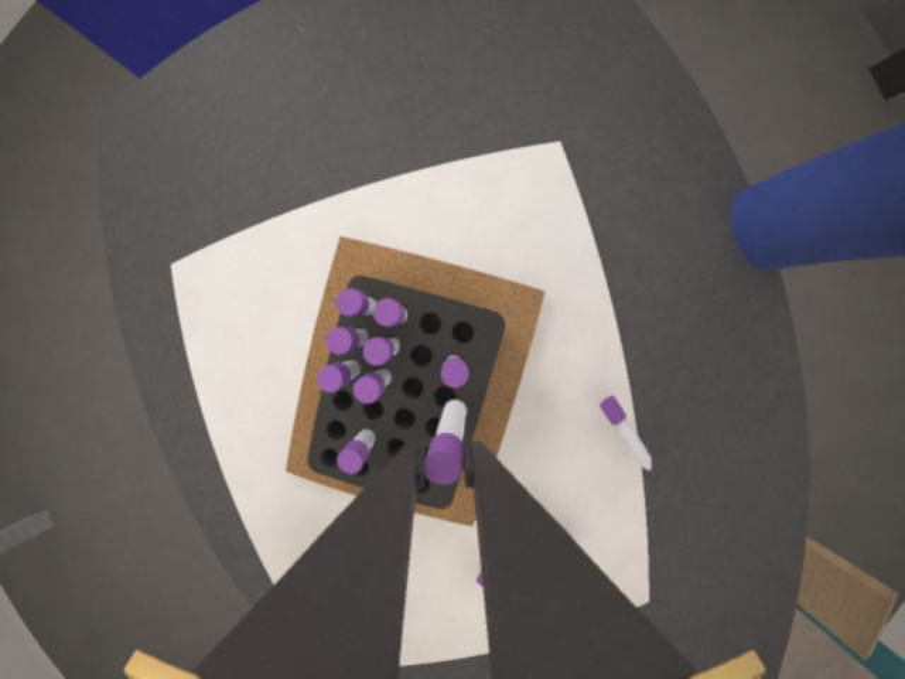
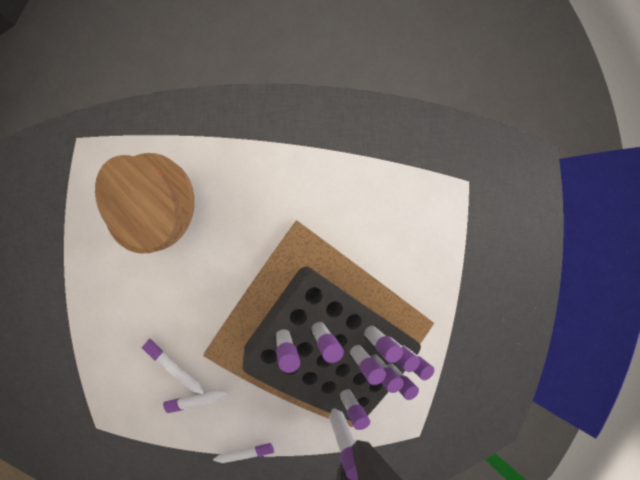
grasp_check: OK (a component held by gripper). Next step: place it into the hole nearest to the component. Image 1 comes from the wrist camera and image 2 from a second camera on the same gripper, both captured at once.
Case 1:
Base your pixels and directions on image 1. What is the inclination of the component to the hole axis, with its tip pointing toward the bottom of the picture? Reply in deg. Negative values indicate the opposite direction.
-6
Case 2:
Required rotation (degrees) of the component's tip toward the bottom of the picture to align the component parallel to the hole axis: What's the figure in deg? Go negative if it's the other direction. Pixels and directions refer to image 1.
+6
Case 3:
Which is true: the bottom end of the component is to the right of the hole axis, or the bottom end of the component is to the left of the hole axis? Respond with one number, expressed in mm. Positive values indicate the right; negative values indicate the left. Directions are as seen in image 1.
+5
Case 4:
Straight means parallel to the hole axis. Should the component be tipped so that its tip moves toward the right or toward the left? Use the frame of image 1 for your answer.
Its tip should move toward the left.
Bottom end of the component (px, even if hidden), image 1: [456, 404]
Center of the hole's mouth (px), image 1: [444, 396]
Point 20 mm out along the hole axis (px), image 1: [444, 405]
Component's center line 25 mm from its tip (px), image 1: [452, 424]
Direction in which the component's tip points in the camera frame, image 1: [0.10, -0.16, 0.98]
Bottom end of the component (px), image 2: [333, 410]
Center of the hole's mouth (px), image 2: [328, 387]
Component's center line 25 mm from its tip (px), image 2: [342, 431]
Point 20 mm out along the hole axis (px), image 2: [336, 403]
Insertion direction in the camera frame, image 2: [-0.20, -0.06, 0.98]
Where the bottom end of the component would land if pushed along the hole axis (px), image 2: [326, 393]
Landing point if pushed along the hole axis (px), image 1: [455, 396]
